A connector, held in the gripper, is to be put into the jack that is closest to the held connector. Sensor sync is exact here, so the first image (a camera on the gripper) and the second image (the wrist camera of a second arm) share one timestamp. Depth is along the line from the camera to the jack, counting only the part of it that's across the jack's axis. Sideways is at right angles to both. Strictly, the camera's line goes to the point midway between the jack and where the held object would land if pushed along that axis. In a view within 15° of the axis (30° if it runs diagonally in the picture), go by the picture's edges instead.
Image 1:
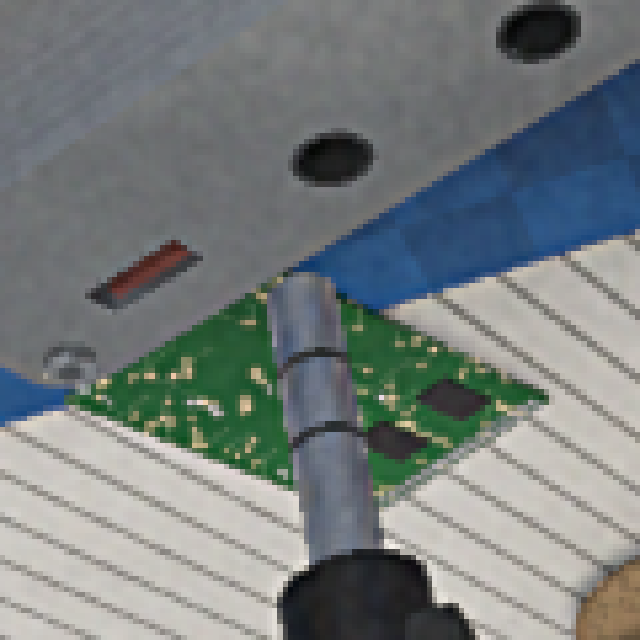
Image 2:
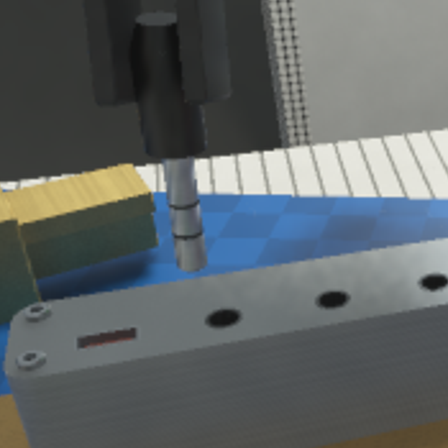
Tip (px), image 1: (299, 288)
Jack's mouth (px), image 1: (332, 159)
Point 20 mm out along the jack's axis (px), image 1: (358, 332)
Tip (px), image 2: (192, 267)
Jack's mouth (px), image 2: (223, 318)
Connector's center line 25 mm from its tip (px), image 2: (178, 167)
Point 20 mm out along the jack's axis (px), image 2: (209, 244)
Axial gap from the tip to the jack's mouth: 14 mm
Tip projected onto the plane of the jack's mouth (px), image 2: (203, 317)
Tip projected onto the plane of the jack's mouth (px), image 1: (285, 172)
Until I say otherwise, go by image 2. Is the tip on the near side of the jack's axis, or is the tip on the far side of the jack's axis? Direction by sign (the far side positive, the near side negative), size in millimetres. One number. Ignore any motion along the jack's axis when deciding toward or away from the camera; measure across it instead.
2
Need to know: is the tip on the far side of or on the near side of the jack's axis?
Far side
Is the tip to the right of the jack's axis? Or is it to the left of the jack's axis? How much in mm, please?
Left, 4 mm
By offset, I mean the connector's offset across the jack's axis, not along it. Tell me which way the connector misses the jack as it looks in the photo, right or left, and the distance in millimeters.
Left, 4 millimeters
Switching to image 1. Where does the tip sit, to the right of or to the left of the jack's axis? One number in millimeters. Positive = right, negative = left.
-5
